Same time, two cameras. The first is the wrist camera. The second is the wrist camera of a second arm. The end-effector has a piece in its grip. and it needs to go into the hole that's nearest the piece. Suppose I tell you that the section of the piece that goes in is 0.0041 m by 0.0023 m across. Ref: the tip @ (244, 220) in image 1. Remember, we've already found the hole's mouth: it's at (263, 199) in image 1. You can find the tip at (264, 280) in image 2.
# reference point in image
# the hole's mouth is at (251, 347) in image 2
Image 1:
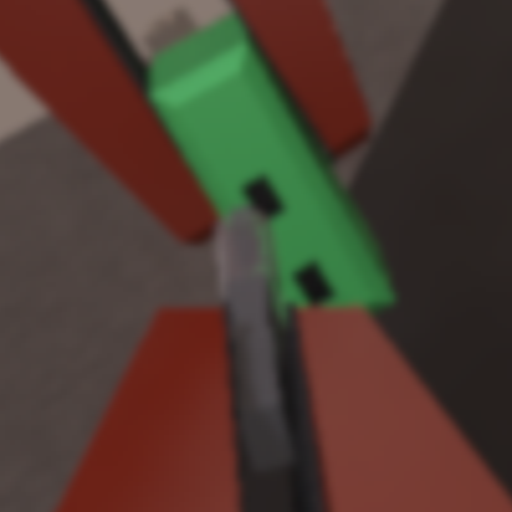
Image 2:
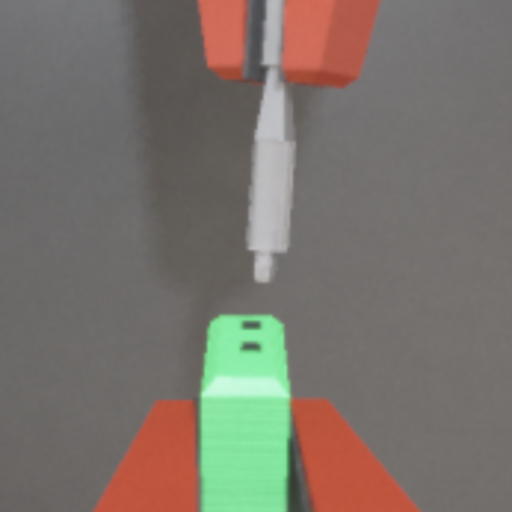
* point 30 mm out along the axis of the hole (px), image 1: (275, 283)
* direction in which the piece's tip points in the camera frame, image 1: [0.03, -0.25, 0.97]
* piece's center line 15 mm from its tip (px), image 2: (272, 180)
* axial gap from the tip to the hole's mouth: 11.0 mm
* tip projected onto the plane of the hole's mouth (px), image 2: (262, 351)
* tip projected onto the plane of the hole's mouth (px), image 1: (241, 192)
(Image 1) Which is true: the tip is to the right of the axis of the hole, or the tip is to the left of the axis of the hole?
left
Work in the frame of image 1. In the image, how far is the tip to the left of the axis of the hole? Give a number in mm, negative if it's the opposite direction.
2.3
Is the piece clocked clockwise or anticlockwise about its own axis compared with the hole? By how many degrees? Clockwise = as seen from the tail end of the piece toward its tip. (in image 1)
Hard to tell from this view: probably between 33.0 degrees clockwise and 1.0 degrees anticlockwise. I'd look again from closer, or from another side.
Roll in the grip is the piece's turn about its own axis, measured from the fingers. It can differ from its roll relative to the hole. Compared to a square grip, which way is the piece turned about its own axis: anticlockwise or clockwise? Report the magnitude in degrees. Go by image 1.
Unclear from this view: probably between 10.0 degrees clockwise and 25.0 degrees anticlockwise. A closer look or another angle would help.
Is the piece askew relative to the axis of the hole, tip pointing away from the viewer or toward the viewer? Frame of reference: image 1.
toward
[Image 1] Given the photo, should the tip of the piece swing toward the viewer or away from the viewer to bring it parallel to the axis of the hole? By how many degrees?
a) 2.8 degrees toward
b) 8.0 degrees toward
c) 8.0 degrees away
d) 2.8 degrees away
c
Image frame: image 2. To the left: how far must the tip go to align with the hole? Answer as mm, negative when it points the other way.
1.7
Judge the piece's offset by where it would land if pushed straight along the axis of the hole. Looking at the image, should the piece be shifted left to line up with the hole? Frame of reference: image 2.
Yes
